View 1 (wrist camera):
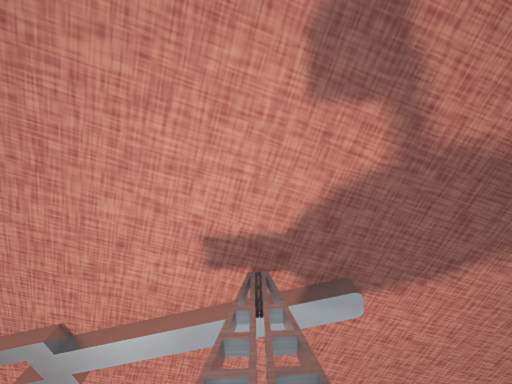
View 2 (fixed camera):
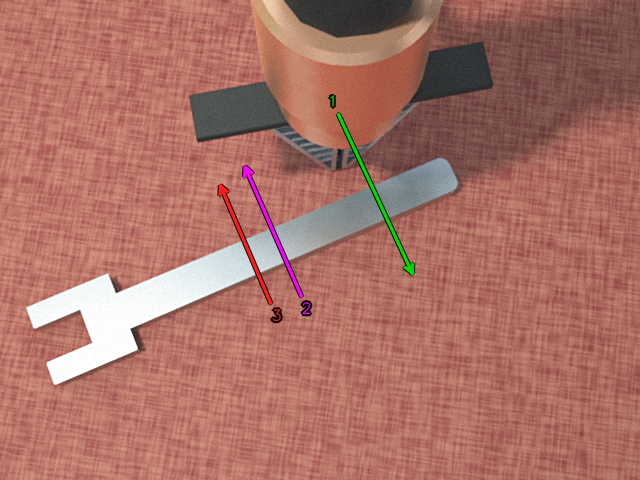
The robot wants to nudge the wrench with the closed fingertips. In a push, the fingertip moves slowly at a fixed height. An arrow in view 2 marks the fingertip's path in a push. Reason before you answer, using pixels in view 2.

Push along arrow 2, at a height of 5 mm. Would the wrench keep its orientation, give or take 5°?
Center of mass: [232, 266]
Path: [301, 296] to [245, 167]
Looking along the push, its line passes 28 mm right of the center of mass.
Pushing on the right turns it counterclockwise.
Answer: No
